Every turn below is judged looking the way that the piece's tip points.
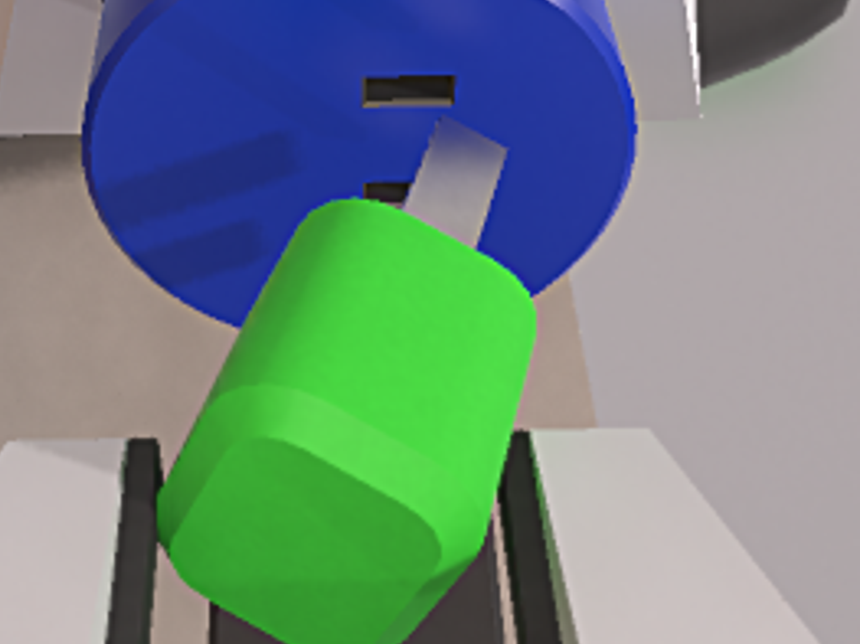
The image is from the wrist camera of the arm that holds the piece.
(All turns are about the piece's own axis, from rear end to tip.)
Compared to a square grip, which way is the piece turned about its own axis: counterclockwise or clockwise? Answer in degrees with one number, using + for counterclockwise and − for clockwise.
-24
